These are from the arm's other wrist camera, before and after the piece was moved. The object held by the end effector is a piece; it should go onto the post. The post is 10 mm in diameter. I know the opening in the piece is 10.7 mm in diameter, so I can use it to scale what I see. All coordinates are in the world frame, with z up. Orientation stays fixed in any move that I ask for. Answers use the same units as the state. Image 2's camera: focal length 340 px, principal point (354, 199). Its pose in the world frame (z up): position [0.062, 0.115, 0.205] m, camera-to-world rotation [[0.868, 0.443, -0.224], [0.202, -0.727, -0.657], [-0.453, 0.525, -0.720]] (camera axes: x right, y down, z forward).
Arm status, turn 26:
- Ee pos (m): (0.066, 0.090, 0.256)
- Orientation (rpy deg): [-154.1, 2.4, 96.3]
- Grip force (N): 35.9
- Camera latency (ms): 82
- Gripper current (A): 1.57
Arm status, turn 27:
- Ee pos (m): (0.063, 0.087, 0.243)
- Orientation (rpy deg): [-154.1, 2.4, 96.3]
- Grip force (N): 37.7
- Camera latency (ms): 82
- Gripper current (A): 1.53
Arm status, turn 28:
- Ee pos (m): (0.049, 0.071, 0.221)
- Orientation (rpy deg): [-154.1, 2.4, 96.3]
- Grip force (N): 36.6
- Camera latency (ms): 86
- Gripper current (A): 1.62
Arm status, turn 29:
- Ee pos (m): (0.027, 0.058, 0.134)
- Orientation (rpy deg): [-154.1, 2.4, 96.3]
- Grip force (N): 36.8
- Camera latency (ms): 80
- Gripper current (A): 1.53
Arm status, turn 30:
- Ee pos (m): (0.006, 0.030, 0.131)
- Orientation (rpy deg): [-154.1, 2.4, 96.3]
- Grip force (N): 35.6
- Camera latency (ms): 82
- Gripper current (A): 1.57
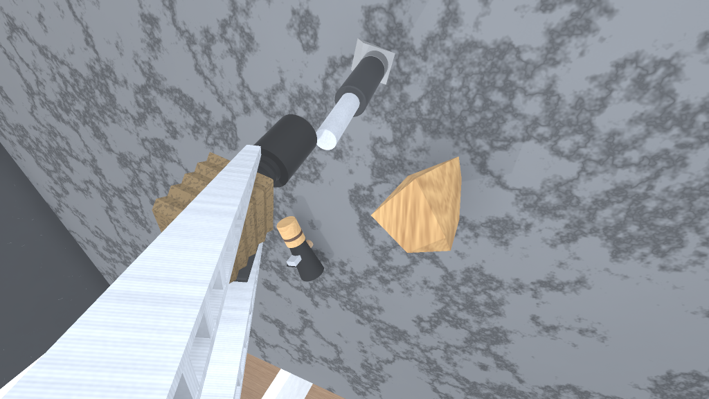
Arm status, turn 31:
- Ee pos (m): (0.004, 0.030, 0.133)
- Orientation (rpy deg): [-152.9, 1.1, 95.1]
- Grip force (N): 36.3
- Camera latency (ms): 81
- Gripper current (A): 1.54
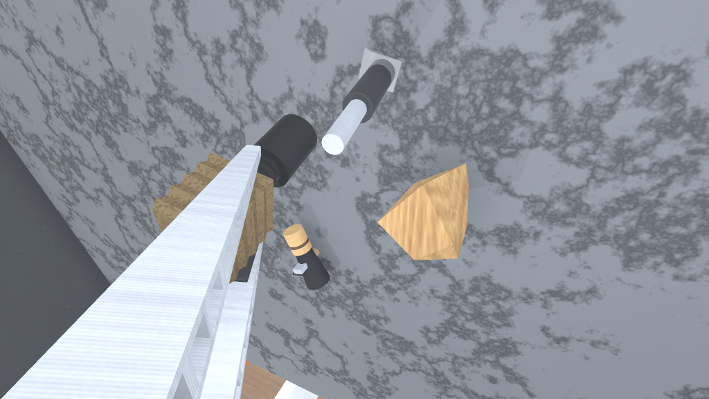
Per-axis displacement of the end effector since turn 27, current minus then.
(-0.059, -0.057, -0.110)
